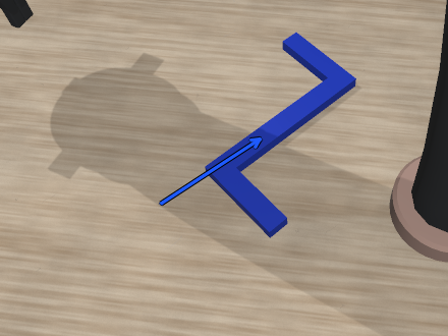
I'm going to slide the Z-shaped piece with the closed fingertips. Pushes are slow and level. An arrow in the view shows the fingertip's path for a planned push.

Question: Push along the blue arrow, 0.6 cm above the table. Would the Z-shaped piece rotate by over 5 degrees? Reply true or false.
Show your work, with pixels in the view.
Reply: The push goes from (161, 203) to (259, 139).
In the view, it goes mostly right.
The center of mass is at (284, 124).
The push's line passes through the center of mass.
Pushing right, through the center of mass, slides it with almost no turn.
Answer: false
